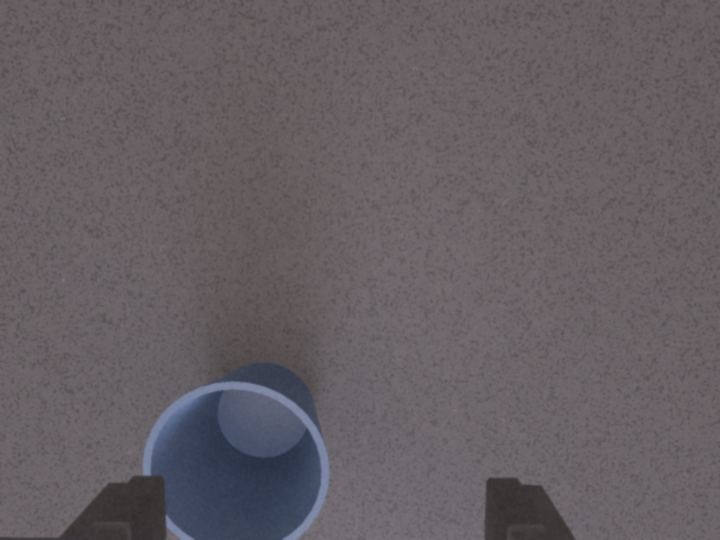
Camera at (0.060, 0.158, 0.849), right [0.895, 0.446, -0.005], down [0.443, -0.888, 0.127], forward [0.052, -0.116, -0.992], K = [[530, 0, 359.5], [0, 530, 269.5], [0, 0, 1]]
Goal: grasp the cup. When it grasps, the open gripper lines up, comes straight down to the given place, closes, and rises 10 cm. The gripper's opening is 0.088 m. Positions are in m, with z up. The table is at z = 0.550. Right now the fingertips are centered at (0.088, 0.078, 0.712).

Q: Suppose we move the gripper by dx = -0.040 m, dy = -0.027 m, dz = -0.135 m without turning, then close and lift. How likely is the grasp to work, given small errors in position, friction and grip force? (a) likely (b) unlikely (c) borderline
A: c
